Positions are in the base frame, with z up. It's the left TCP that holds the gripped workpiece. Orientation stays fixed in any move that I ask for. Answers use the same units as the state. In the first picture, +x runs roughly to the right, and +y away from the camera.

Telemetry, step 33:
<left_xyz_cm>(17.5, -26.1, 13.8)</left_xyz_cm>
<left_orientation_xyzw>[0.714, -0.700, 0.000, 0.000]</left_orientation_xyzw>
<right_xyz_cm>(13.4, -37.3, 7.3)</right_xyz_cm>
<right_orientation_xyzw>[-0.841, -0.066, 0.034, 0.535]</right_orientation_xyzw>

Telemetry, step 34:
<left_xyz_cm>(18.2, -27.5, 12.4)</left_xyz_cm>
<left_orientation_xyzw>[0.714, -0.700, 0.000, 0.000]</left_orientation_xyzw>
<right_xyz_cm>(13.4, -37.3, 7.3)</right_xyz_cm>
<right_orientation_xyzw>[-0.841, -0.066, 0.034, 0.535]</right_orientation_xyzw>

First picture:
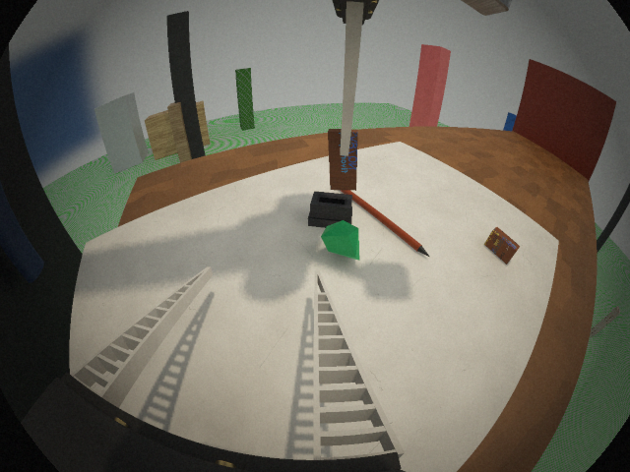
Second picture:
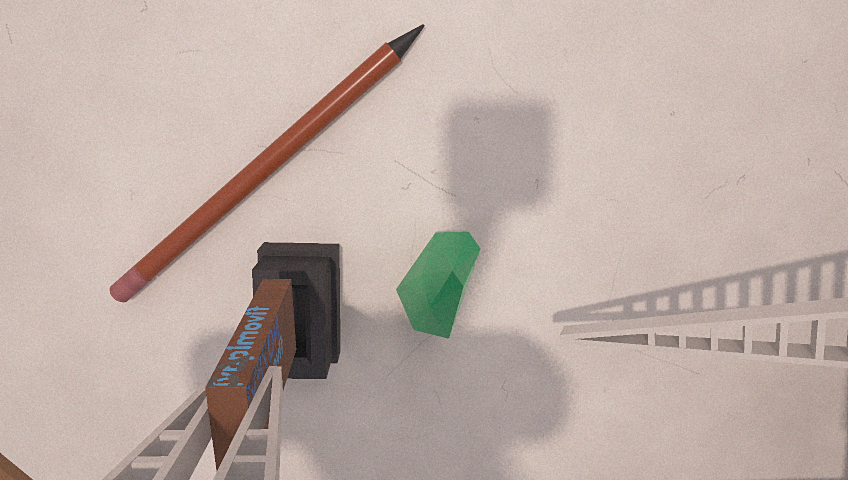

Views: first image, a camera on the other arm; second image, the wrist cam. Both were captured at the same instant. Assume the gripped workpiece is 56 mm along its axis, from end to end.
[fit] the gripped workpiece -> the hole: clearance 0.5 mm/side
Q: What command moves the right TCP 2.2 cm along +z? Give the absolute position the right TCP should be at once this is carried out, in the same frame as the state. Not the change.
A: (13.4, -37.3, 9.5)
